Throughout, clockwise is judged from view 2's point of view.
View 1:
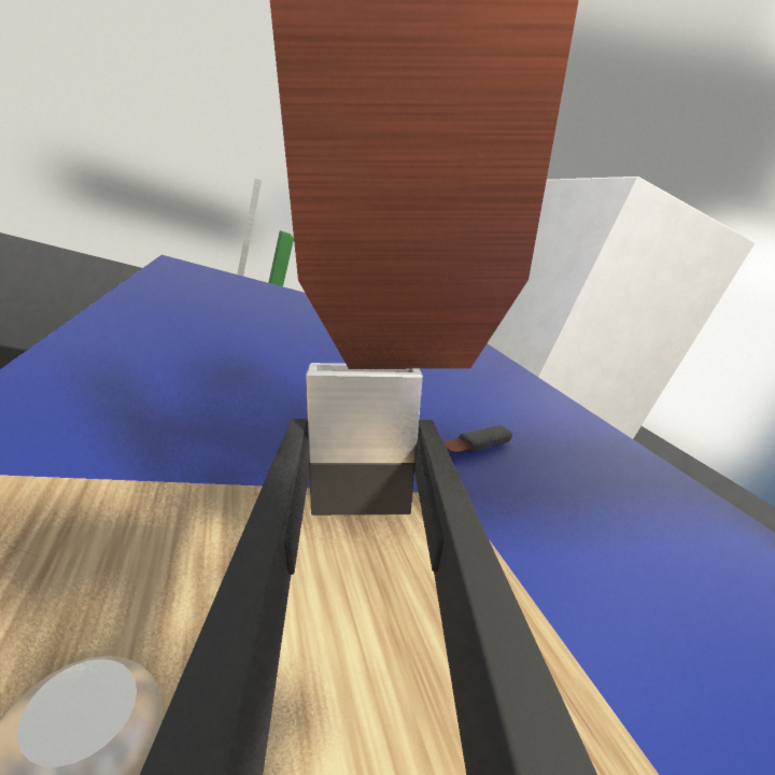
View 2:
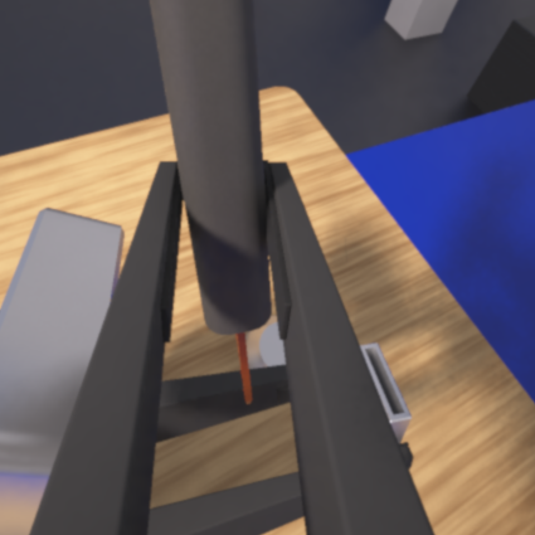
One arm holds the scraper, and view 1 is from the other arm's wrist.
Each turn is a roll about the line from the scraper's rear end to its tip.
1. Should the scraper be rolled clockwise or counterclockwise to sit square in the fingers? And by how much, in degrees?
Clockwise, 5°
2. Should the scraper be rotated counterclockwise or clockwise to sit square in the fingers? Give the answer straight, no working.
Clockwise
